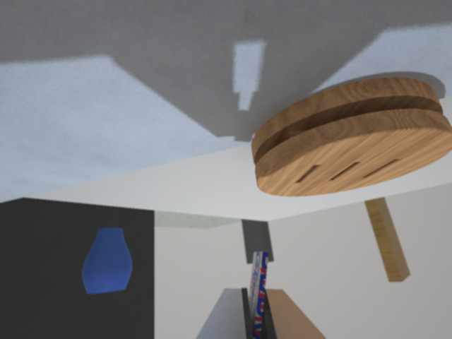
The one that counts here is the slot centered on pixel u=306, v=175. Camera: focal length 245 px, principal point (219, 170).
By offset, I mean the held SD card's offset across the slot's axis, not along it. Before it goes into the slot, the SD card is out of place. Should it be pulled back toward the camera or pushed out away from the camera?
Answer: Pushed out
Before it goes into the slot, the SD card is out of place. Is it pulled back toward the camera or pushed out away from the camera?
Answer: Pulled back
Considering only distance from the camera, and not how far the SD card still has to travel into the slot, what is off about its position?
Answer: It is too close to the camera
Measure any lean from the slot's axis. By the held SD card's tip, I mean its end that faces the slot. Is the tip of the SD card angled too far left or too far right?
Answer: Too far right
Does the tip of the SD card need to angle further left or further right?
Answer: Further left
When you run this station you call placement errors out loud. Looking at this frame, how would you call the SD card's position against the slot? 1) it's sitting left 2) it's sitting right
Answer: 1
